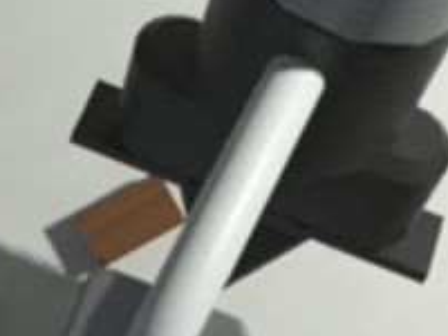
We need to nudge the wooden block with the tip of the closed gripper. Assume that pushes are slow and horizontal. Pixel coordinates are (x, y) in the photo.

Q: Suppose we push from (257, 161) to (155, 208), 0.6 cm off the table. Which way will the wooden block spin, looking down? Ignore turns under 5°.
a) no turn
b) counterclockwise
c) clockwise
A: a
